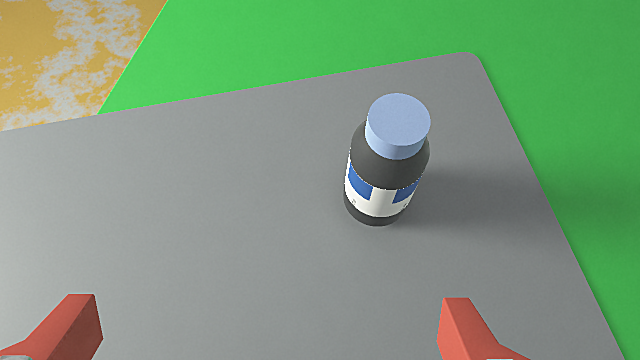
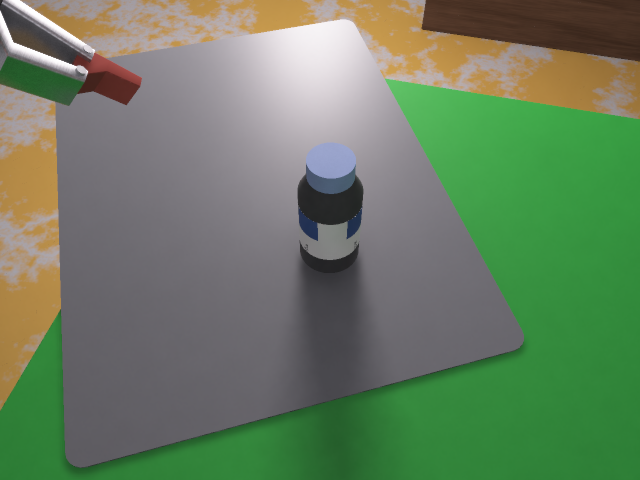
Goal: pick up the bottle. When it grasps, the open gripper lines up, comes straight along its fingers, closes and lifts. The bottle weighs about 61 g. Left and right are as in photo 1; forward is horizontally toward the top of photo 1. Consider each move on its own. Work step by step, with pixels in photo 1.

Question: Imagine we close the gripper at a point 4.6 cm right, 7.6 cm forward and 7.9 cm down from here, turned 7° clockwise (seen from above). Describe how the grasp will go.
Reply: Open fingertips: (293, 176) and (477, 200)
Their height above the table: 5.4 cm
Way in: clear.
The fingers overlap it by 0.2 cm from their tips.
They meet a corner or a slope.
That's too steep for friction to hold.
Answer: It slips out as the fingers close.

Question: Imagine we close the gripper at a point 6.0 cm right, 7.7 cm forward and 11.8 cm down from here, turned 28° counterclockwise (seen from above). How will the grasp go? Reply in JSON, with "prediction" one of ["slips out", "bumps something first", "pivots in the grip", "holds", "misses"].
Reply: Open fingertips: (328, 252) and (464, 185)
Their height above the table: 1.5 cm
Way in: clear.
The fingers overlap it by 0.3 cm from their tips.
They meet a corner or a slope.
That's too steep for friction to hold.
Answer: {"prediction": "slips out"}

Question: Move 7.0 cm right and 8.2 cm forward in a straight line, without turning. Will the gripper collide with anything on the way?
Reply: Path of the gripper's tip: (270, 318) to (488, 72)
Height above the table: 13.3 cm to 13.3 cm
Nothing is in the way.
Answer: No

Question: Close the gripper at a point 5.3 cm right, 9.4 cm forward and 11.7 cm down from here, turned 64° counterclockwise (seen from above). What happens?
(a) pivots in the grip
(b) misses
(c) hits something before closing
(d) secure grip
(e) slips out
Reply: Open fingertips: (354, 256) and (413, 129)
Their height above the table: 1.6 cm
Way in: clear.
The fingers overlap it by 2.6 cm from their tips.
Width at the pads: 3.8 cm
Once gripped, the pads press on it head-on.
Weight: about 61 g
Center of mass: (384, 166)
The pads can hold that.
Answer: d

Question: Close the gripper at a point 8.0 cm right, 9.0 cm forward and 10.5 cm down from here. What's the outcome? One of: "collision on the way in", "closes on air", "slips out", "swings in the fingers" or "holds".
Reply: Open fingertips: (357, 184) and (520, 187)
Their height above the table: 2.9 cm
Way in: a finger hits the bottle at (360, 184).
Answer: collision on the way in
